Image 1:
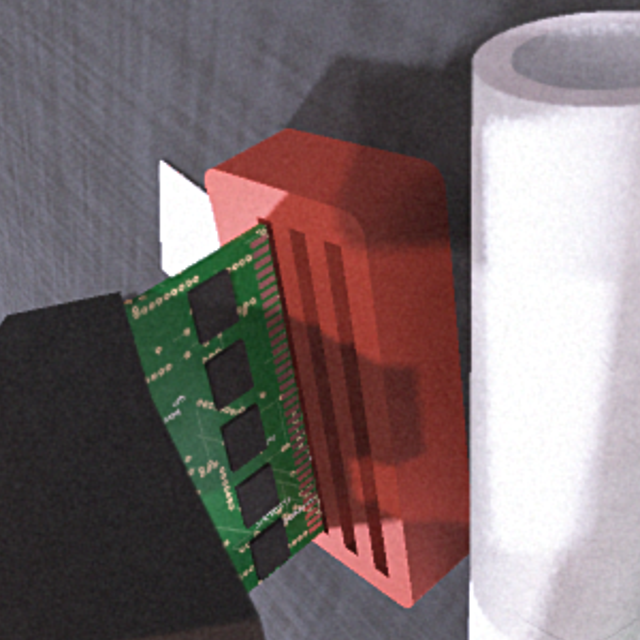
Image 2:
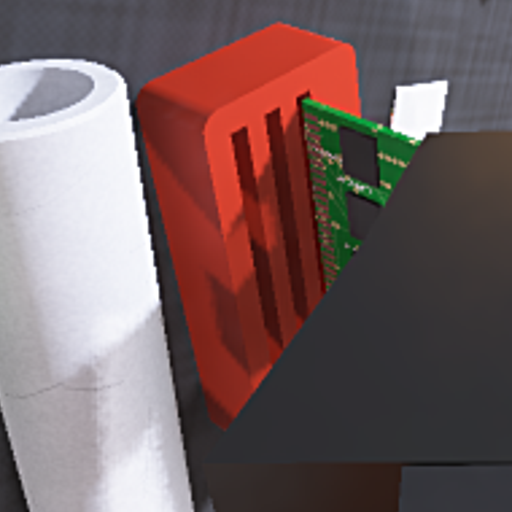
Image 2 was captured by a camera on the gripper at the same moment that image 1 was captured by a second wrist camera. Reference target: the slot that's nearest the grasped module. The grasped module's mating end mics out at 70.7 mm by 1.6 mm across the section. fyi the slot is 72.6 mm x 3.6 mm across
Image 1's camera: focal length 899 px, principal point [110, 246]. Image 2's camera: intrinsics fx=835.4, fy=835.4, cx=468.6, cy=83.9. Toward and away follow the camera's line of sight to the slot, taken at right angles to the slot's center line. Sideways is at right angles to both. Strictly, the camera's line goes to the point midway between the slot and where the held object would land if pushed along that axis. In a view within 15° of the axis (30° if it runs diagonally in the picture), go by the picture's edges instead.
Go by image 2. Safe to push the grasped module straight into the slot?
Yes. It's lined up and straight, so slide it straight in.
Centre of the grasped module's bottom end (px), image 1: [295, 390]
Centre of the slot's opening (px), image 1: [296, 390]
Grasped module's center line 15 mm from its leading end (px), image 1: [234, 434]
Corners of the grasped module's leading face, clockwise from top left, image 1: [261, 230], [267, 232], [323, 525], [317, 521]
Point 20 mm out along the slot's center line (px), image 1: [214, 448]
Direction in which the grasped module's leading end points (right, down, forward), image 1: [0.80, -0.45, 0.41]
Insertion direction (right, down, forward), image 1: [0.80, -0.44, 0.40]
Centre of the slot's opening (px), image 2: [322, 250]
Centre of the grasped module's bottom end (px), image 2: [323, 251]
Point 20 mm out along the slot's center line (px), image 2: [399, 287]
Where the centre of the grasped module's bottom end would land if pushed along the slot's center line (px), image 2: [322, 251]
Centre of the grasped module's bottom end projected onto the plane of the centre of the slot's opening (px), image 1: [296, 390]
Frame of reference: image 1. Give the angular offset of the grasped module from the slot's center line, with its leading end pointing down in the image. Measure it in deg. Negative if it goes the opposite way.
0
